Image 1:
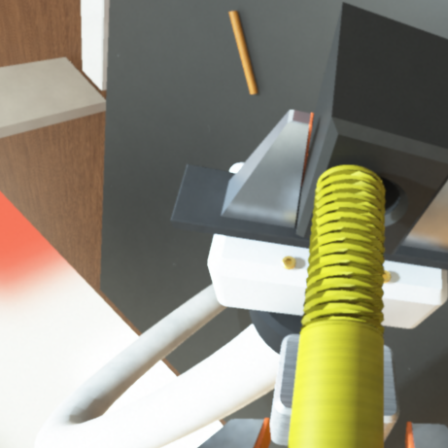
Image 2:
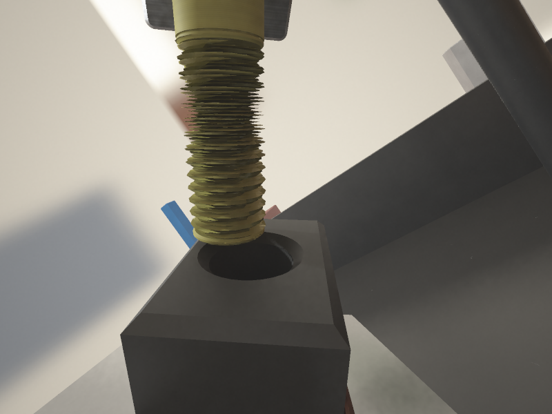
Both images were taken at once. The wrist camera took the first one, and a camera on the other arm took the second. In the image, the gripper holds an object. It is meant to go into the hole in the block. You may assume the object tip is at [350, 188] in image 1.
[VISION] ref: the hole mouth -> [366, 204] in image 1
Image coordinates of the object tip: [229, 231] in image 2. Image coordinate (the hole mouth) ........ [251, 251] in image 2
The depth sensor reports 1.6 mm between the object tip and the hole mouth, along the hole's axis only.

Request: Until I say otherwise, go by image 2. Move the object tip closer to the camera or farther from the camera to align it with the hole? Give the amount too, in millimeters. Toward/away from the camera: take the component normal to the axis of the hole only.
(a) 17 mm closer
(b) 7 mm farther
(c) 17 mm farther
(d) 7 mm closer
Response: d
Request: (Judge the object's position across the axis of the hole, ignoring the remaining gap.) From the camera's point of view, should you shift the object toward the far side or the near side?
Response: The near side
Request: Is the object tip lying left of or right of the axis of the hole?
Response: Left
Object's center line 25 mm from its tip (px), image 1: [345, 283]
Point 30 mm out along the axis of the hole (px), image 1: [363, 315]
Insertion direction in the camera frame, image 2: [-0.01, 0.95, 0.31]
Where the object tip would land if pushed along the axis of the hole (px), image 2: [229, 237]
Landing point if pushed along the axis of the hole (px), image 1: [350, 182]
